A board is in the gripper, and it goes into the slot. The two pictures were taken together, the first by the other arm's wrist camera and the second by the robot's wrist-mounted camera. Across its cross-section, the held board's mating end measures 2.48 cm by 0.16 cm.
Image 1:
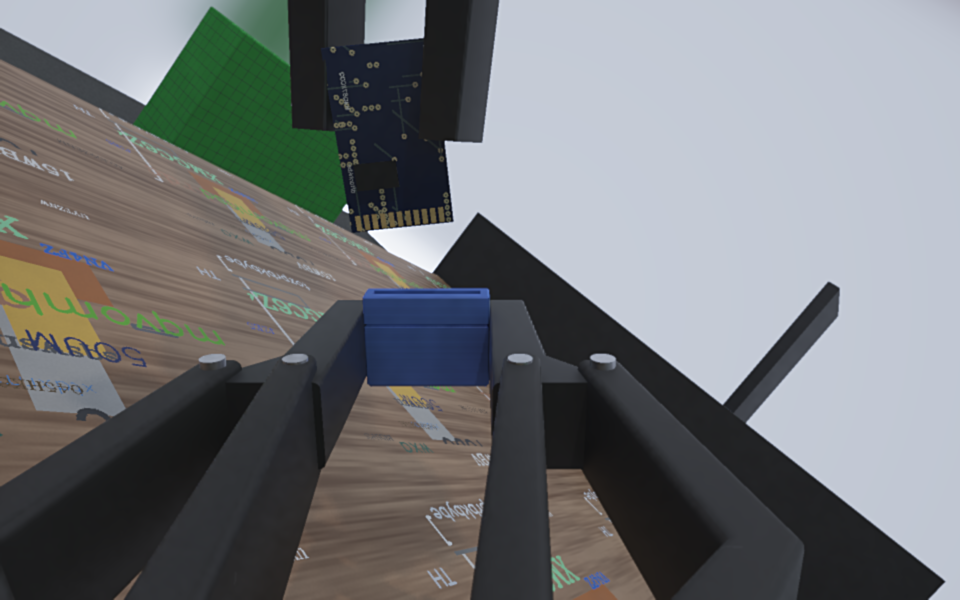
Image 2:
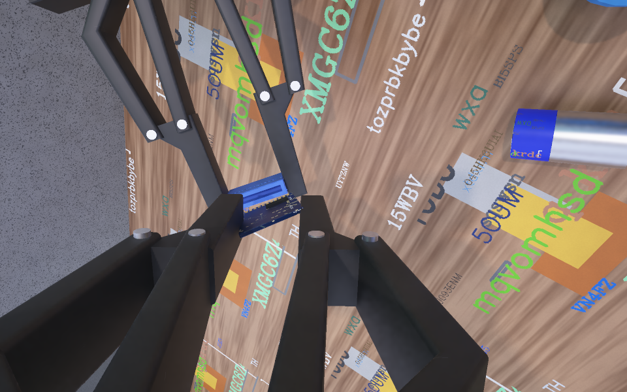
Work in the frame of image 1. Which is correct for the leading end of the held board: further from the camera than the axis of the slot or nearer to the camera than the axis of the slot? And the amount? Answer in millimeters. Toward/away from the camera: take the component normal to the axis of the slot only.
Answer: further, 2.8 mm
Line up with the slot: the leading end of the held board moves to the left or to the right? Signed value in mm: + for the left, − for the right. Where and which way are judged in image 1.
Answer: -5.3
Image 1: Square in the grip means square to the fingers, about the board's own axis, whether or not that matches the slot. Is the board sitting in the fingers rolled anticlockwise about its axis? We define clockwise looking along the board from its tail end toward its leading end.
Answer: yes
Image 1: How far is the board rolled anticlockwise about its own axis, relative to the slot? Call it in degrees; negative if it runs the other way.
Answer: +3
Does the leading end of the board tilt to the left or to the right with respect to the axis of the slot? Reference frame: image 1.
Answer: right
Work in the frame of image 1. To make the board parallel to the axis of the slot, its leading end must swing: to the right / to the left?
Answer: left
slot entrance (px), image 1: (426, 292)
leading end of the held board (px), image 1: (403, 227)
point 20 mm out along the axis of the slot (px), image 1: (424, 211)
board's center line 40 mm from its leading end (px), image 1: (378, 51)
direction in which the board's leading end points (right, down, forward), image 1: [0.10, 0.94, 0.33]
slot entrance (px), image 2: (255, 196)
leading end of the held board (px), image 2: (267, 204)
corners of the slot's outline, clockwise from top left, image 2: (229, 202), (280, 184), (282, 190), (231, 208)
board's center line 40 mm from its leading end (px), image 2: (271, 221)
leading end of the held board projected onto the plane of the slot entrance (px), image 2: (268, 197)
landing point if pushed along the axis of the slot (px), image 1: (405, 289)
